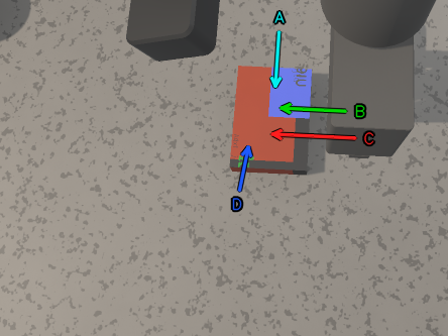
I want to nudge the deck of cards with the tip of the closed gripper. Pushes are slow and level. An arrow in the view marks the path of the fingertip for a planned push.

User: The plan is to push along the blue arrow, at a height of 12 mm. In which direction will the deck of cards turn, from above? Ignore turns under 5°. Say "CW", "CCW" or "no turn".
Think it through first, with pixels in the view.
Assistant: The push goes from (239, 190) to (248, 147).
In the view, it goes mostly up.
The center of mass is at (272, 120).
The push's line passes left of the center of mass.
Pushing up, left of the center of mass, turns it clockwise.
Answer: CW
